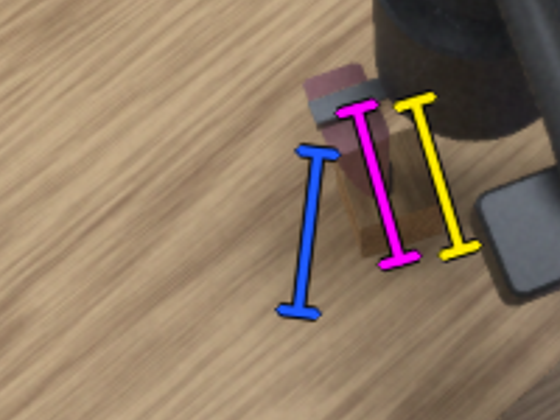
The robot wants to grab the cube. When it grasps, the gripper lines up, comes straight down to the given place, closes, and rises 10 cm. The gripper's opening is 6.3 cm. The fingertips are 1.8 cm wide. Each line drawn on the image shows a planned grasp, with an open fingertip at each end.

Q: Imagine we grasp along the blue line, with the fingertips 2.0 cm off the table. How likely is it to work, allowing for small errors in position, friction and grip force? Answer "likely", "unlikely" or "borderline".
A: unlikely
